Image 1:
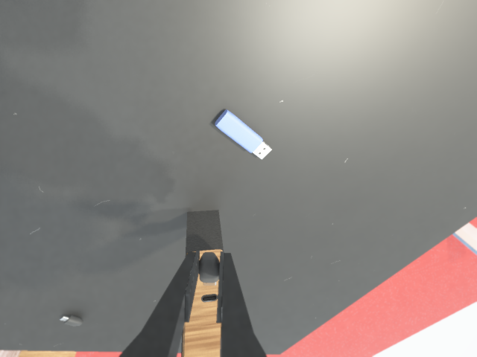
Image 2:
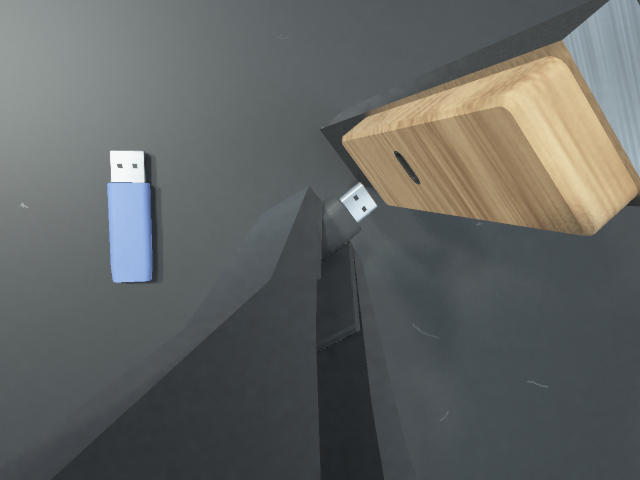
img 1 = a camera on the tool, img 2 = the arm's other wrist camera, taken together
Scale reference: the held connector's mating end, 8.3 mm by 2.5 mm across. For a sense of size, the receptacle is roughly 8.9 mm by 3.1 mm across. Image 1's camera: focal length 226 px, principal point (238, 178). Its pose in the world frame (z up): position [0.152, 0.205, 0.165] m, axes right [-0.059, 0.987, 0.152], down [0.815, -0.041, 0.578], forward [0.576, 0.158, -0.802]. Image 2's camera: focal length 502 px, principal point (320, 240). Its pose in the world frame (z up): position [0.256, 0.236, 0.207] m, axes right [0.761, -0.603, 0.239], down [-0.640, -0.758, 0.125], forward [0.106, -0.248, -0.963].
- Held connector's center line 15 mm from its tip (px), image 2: (322, 232)
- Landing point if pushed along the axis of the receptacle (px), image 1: (209, 293)
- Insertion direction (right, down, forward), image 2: [0.76, -0.64, 0.11]
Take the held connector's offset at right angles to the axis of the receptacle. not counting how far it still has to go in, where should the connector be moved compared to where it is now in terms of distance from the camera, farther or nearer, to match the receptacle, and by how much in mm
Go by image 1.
nearer, 3 mm
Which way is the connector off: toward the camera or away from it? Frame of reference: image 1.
Away from the camera, 3 mm.
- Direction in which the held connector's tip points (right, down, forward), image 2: [0.77, -0.63, 0.04]
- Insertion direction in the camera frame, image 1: [-0.06, 0.81, 0.58]
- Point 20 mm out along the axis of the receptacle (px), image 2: (345, 219)
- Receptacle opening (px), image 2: (407, 167)
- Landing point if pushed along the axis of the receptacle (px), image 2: (401, 166)
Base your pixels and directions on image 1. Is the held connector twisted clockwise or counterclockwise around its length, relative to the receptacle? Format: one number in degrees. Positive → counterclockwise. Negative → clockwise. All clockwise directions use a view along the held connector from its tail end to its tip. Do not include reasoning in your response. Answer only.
-8
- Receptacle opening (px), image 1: (209, 297)
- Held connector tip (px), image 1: (209, 284)
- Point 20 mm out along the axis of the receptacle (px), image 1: (209, 280)
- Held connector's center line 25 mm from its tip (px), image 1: (208, 256)
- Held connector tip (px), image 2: (368, 194)
